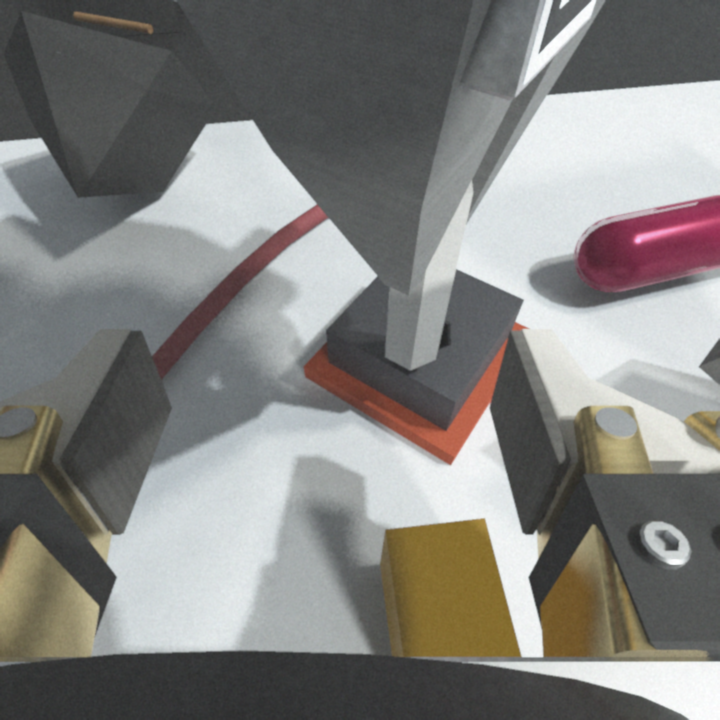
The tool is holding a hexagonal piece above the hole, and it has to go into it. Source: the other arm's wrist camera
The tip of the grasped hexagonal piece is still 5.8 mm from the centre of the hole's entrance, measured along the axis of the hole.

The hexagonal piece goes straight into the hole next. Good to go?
No. Shift the hexagonal piece 3.0 mm right and 10.2 mm farther from the camera. Then slide it straight in.
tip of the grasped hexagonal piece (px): [410, 346]
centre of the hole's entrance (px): [425, 331]
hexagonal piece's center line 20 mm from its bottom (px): [418, 289]
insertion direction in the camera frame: [0.00, 0.58, 0.81]
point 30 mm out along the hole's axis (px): [440, 243]
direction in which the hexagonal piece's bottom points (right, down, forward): [0.00, 0.58, 0.81]
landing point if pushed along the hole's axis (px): [408, 360]
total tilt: 0 degrees
